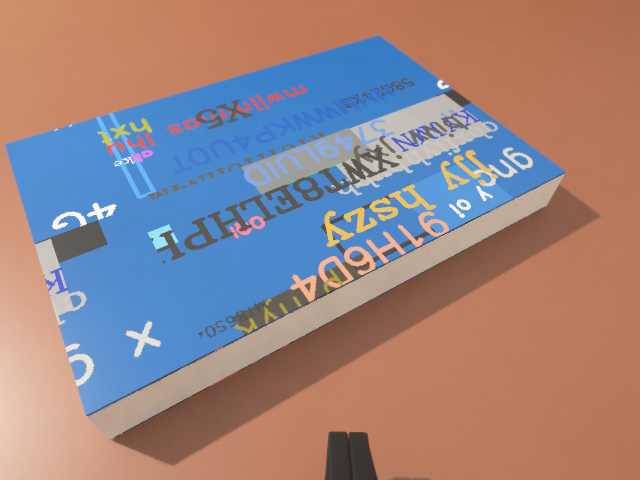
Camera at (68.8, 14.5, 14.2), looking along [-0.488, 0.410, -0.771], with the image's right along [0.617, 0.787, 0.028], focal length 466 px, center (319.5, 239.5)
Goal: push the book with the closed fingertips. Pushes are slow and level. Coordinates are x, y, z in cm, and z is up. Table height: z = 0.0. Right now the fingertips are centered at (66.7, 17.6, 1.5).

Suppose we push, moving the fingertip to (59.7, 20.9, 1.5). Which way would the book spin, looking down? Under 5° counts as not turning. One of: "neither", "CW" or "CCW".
neither
